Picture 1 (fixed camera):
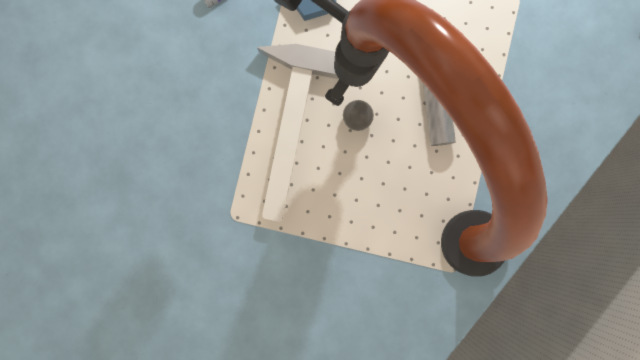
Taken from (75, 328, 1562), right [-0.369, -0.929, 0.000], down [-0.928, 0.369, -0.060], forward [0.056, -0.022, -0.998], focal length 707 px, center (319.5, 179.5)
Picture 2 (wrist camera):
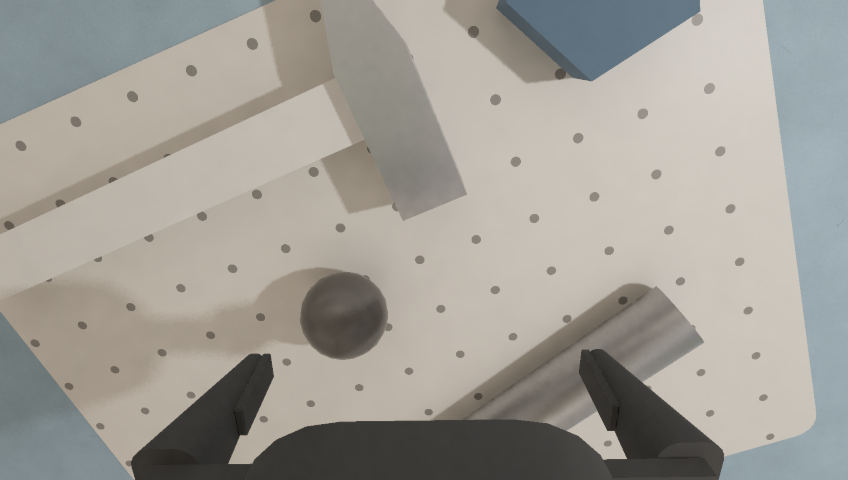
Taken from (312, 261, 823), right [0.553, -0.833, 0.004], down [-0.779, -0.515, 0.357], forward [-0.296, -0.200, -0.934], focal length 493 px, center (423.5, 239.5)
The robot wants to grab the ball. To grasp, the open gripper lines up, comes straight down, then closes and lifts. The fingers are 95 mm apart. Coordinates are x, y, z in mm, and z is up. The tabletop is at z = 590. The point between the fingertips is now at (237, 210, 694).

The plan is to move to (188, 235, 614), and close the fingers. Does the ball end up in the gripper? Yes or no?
Yes

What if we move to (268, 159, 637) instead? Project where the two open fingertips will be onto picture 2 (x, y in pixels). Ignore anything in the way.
(455, 289) and (681, 286)

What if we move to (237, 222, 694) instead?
(238, 346) and (549, 342)

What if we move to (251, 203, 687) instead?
(320, 332) and (619, 328)

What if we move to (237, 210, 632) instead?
(313, 279) and (535, 276)

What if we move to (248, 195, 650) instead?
(353, 297) and (594, 294)

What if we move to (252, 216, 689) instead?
(284, 312) and (594, 308)

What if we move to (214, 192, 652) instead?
(317, 364) and (548, 361)
